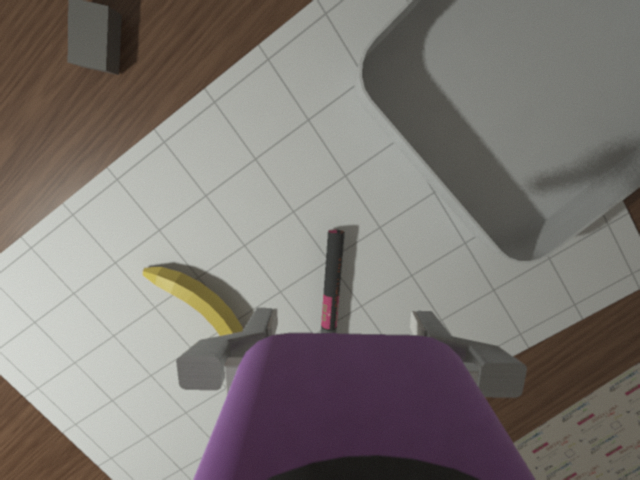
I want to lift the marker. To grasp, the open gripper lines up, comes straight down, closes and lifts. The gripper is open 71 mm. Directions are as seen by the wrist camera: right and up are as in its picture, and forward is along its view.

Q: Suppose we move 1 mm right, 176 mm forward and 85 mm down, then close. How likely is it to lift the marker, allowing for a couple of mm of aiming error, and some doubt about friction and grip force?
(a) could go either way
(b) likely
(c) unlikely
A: b
